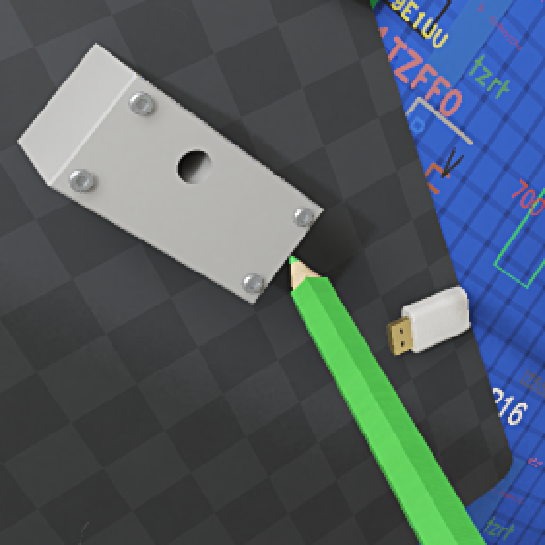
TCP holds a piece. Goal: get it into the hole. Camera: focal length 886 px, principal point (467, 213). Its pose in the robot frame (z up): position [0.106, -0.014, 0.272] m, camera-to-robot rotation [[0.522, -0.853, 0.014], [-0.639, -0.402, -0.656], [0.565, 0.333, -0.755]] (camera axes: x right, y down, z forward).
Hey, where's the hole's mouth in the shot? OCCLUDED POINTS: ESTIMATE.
(195, 167)

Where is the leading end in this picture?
(292, 258)

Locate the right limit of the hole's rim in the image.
(212, 163)

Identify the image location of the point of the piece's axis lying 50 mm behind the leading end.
(377, 410)

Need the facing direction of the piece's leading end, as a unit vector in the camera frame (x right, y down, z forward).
[-0.44, -0.49, 0.75]

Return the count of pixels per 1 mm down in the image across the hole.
3.4

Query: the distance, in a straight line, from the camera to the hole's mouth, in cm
25.5 cm

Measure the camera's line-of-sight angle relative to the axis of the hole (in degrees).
25°

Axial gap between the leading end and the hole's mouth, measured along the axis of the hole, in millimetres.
68 mm

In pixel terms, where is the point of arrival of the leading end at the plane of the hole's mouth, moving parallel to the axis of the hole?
(189, 165)

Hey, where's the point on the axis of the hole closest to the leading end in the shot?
(299, 259)

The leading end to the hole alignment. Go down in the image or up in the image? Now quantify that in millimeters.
Down, 1 mm

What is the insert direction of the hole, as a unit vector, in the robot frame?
[0.00, 0.00, -1.00]

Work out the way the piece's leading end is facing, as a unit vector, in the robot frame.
[0.20, -0.01, -0.98]

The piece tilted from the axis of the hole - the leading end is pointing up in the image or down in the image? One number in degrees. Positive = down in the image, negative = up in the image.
-8

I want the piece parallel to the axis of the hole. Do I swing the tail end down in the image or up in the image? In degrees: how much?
Up, 8°

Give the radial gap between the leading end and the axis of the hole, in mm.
2 mm
